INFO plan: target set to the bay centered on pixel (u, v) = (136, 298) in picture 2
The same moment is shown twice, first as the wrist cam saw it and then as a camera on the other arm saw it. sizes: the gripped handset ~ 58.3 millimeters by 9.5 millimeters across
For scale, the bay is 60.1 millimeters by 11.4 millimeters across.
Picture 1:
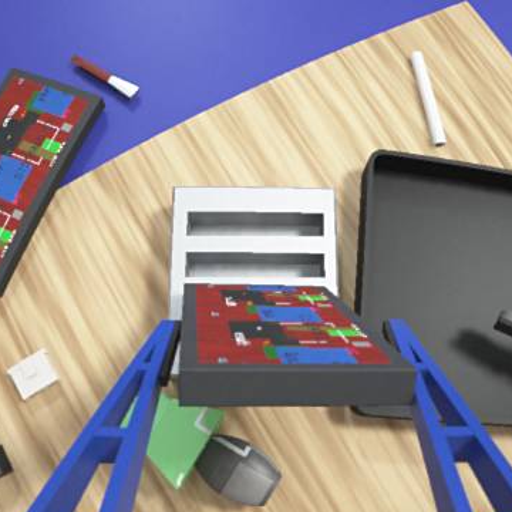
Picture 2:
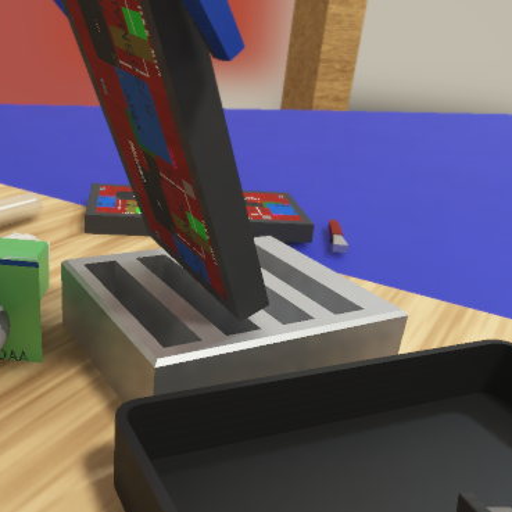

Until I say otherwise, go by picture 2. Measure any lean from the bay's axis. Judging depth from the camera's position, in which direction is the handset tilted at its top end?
Toward the camera's position
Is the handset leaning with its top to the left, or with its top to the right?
Top to the left
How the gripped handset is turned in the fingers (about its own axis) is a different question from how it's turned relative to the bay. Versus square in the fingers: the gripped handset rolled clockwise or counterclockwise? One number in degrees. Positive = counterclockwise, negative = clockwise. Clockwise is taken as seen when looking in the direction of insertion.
-3
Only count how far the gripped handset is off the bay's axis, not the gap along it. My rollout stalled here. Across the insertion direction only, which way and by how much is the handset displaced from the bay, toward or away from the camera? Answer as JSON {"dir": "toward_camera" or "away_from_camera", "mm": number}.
{"dir": "away_from_camera", "mm": 10.9}
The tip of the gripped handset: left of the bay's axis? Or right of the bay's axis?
Right
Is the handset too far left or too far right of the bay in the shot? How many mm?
Right, 19.5 mm
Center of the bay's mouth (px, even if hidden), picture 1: [255, 351]
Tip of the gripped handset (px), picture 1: [254, 295]
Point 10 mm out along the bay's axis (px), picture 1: [255, 348]
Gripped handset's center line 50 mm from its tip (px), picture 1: [269, 325]
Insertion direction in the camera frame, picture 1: [-0.05, 0.15, 0.99]
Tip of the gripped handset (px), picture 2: [203, 267]
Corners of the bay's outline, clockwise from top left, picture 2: [83, 264], [115, 260], [202, 340], [163, 347]
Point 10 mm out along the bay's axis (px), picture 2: [137, 266]
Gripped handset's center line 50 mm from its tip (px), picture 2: [155, 116]
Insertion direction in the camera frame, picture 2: [-0.06, 0.88, 0.46]
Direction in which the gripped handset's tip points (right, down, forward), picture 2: [0.27, 0.70, 0.66]
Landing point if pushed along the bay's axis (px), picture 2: [201, 287]
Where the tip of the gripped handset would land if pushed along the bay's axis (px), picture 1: [254, 298]
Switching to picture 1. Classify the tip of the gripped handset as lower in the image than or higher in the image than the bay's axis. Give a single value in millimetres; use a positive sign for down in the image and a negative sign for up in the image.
-22.4
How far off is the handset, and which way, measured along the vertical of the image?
22.4 mm toward the top
